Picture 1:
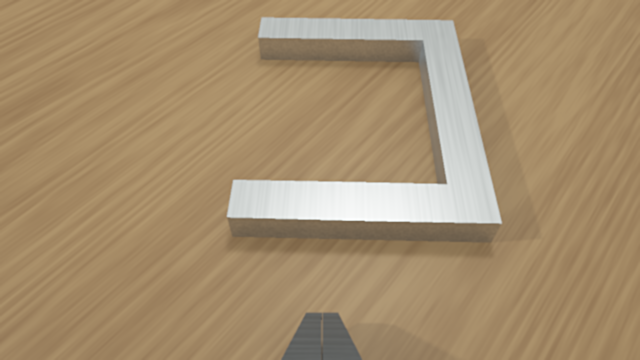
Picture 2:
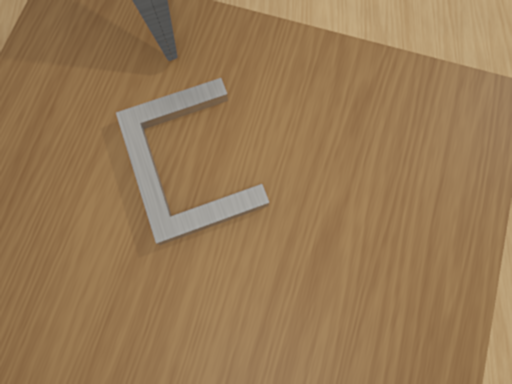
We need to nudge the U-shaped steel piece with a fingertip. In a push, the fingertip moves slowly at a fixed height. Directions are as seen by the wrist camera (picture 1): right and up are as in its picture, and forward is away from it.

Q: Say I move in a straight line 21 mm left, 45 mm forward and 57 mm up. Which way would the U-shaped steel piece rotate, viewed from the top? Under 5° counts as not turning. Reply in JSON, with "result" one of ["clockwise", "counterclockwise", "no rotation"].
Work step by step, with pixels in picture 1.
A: The push goes from (322, 327) to (266, 138).
In picture 1, it goes mostly up.
The center of mass is at (387, 113).
The push's line passes left of the center of mass.
Pushing up, left of the center of mass, turns it clockwise.
Answer: {"result": "clockwise"}
